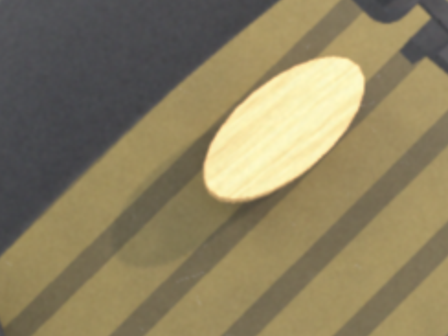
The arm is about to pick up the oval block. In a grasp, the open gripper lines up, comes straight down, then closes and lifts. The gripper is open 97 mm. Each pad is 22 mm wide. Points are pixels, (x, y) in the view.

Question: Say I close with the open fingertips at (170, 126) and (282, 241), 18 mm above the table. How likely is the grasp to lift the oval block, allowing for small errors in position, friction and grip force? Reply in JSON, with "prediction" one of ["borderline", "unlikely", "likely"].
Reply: {"prediction": "likely"}
